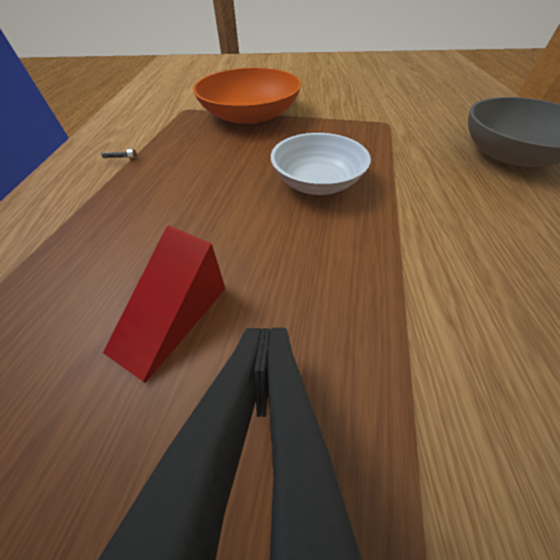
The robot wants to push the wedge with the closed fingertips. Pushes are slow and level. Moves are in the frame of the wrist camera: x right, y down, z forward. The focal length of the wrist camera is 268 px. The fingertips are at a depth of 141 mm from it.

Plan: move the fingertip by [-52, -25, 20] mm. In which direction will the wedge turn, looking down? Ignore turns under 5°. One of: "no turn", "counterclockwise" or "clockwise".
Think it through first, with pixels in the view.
The push goes from [266, 346] to [182, 297].
In the view, it goes mostly left.
The center of mass is at [174, 293].
The push's line passes through the center of mass.
Pushing left, through the center of mass, slides it with almost no turn.
Answer: no turn
